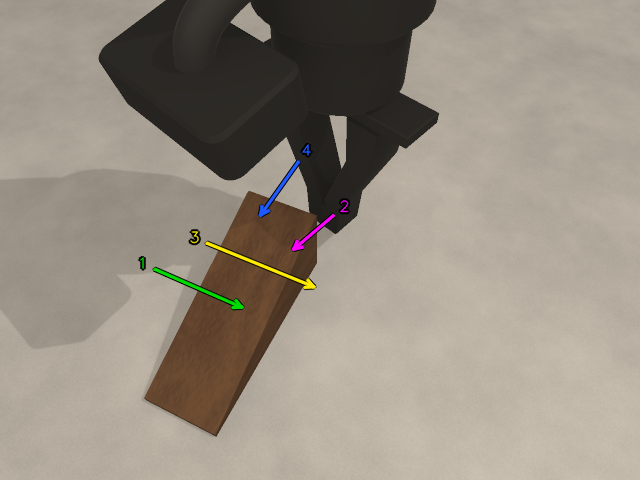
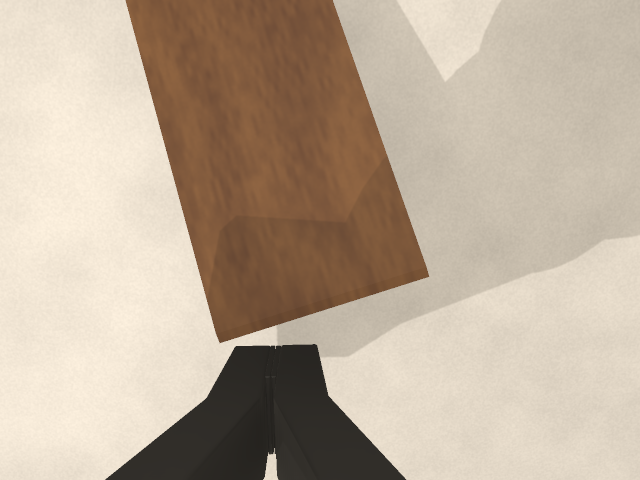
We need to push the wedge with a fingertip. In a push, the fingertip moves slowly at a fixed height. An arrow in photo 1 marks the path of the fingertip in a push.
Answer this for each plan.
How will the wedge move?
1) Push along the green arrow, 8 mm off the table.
It slides, and turns counterclockwise by about 25° (seen from above).
